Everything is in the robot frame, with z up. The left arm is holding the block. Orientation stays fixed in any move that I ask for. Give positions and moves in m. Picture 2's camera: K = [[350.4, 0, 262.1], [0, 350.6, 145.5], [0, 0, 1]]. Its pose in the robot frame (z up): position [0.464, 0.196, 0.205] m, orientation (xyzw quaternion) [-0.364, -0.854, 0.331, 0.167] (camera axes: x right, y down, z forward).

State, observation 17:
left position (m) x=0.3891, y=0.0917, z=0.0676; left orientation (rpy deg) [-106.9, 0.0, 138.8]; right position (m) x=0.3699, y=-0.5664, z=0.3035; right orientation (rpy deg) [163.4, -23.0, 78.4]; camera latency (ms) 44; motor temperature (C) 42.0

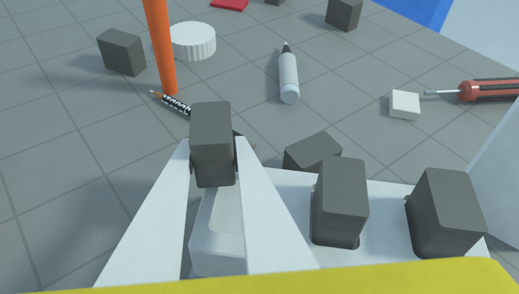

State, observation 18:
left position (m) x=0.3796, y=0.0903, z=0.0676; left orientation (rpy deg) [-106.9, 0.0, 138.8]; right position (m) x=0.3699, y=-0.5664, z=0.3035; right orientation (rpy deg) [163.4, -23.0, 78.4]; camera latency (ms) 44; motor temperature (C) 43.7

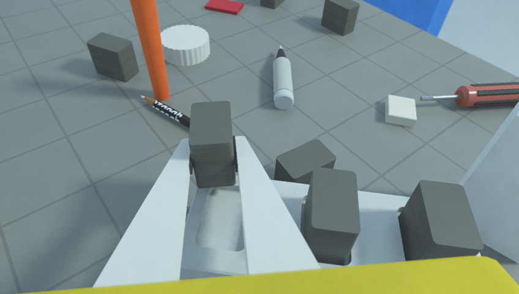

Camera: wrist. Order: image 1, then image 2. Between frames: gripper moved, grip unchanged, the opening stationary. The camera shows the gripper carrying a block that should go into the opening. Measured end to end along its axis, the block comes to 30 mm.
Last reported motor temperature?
43.7 C
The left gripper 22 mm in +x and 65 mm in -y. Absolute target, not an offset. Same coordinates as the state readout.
x=0.4016, y=0.0253, z=0.0676
